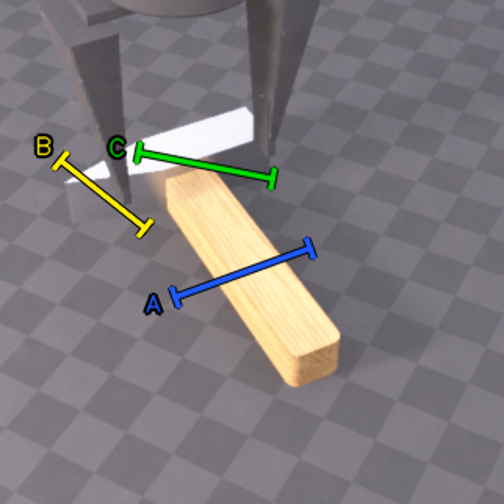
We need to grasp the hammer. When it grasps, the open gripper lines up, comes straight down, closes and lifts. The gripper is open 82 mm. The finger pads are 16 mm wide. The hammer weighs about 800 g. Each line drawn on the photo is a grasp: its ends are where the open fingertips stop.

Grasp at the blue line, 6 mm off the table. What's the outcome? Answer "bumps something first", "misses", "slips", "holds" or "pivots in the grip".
pivots in the grip
